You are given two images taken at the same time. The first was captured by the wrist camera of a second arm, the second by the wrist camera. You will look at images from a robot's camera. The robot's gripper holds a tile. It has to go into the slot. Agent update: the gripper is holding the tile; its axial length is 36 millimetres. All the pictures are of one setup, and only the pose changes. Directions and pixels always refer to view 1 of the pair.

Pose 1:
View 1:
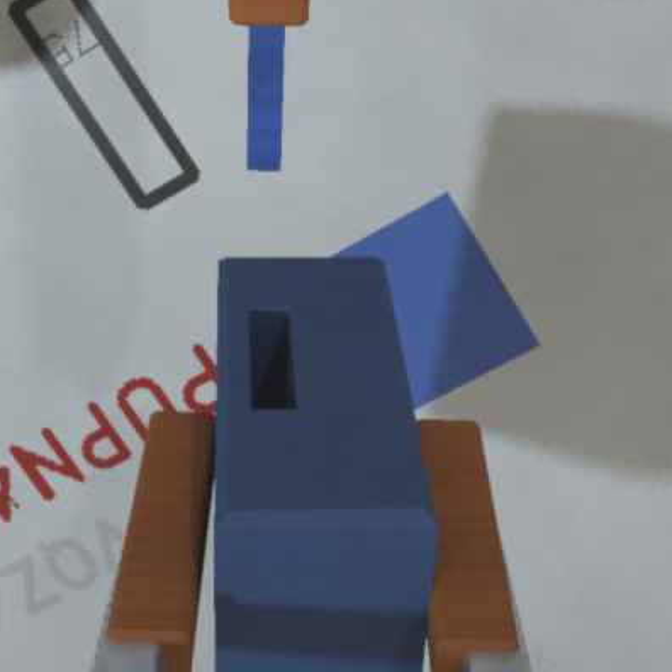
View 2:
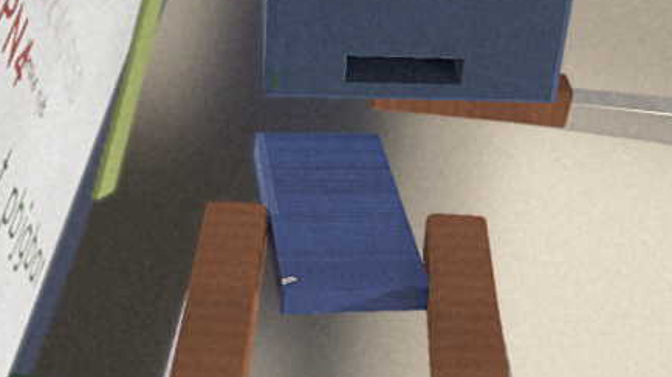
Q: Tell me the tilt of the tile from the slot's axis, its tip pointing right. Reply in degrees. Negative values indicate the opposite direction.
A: 0
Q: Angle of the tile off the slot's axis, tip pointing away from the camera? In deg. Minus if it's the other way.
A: 6
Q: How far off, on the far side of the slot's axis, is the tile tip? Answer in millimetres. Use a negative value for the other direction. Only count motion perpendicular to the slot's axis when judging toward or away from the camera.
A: 16.2
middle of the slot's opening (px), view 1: (271, 355)
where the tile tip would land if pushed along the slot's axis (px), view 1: (263, 282)

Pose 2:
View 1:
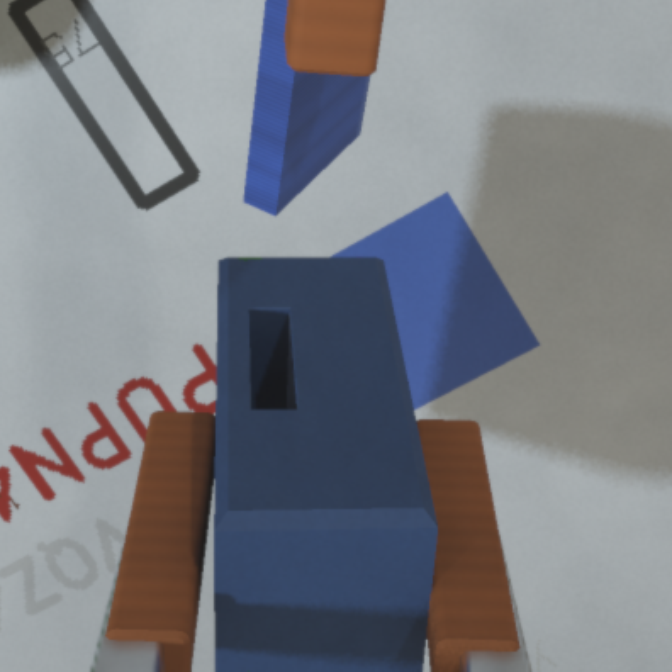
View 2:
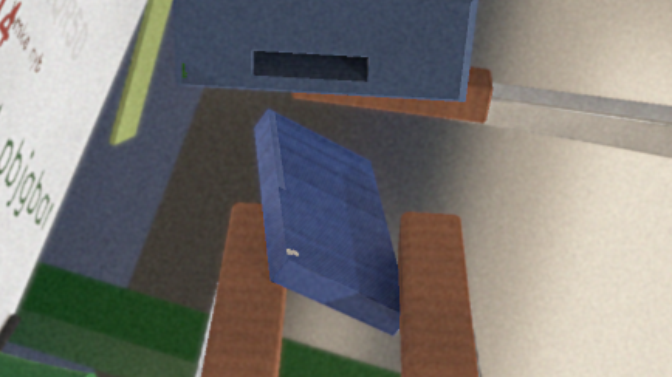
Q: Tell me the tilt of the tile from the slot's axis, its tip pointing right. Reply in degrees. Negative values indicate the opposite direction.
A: -5
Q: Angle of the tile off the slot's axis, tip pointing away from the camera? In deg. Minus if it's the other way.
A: 8
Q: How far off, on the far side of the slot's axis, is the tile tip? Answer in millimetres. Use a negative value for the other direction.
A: -1.5
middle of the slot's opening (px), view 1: (271, 355)
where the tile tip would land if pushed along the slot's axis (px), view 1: (297, 363)

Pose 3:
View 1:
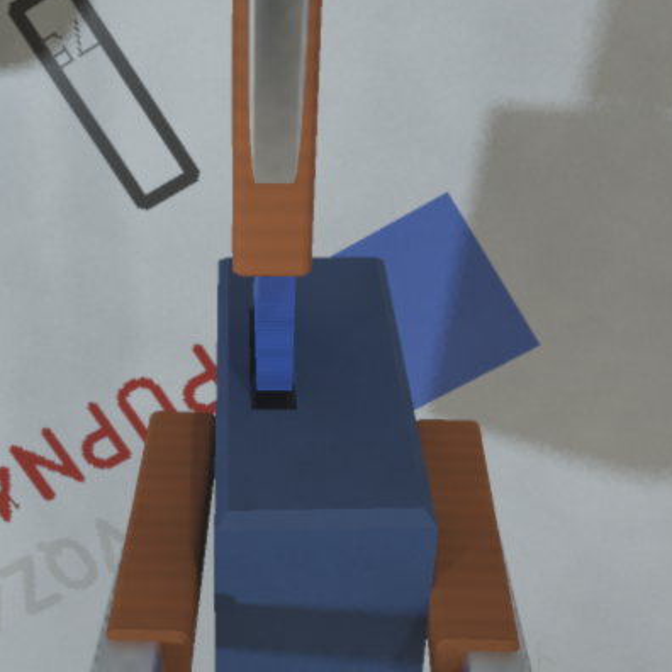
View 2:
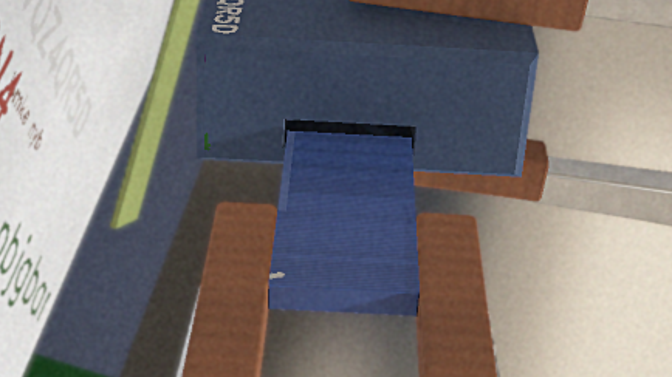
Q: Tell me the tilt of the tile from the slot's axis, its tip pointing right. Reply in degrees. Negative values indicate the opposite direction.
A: 0
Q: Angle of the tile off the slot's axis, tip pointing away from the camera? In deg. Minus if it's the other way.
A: 0
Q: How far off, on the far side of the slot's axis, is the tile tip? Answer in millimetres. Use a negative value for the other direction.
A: 0.0
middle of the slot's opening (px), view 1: (271, 355)
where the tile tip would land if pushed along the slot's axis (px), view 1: (271, 355)
